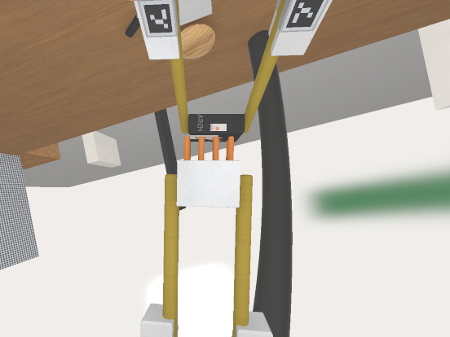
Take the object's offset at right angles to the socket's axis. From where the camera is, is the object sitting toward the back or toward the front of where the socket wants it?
front
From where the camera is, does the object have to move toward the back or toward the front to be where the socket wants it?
back
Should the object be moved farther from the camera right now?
Yes
